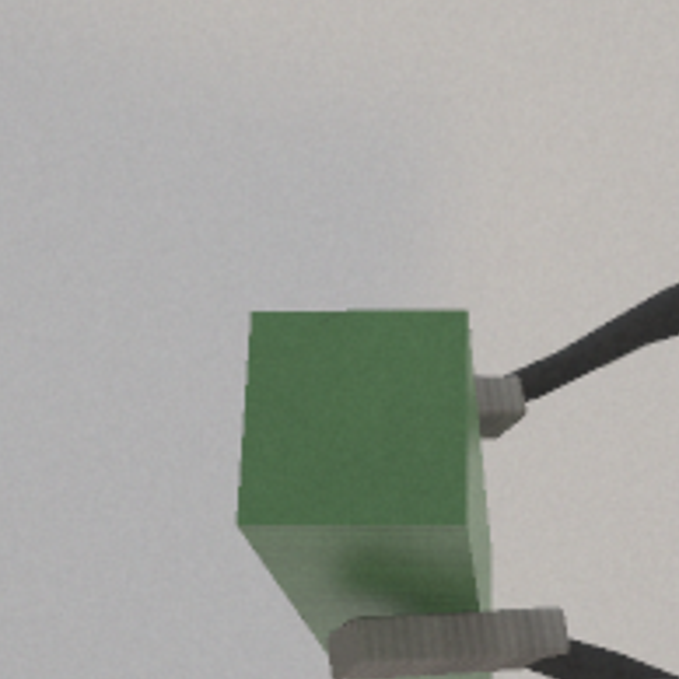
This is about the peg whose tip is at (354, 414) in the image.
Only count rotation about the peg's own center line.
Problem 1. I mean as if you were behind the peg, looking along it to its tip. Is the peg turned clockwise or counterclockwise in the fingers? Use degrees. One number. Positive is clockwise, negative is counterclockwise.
-9
